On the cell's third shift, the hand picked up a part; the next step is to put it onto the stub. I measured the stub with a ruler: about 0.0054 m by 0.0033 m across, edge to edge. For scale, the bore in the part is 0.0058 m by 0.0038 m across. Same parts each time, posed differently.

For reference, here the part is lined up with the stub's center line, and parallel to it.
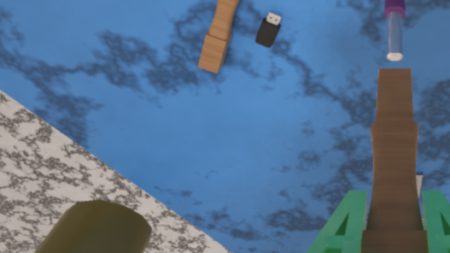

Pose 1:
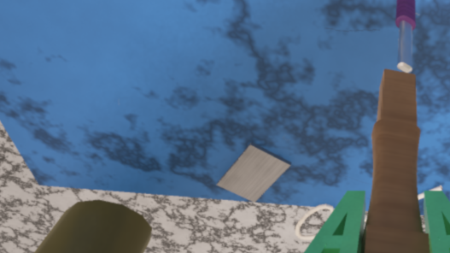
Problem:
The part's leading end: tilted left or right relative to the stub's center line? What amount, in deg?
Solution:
1° left
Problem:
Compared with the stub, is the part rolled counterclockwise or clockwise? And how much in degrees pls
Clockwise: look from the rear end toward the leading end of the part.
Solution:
22° counterclockwise
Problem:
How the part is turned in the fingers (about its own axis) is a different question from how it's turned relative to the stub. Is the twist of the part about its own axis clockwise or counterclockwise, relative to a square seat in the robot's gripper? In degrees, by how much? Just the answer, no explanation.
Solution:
12° clockwise
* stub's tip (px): [404, 69]

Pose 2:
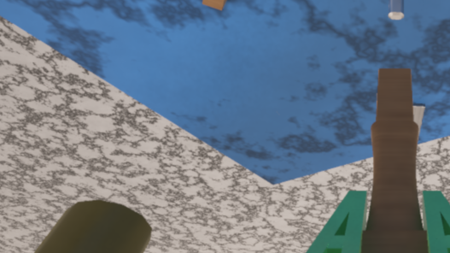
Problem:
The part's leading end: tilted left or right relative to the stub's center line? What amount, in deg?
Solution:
1° left
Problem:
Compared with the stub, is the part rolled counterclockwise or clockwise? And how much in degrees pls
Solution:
0°
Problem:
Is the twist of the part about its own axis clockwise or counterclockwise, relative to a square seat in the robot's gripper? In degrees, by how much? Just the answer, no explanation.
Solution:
0°
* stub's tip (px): [396, 17]
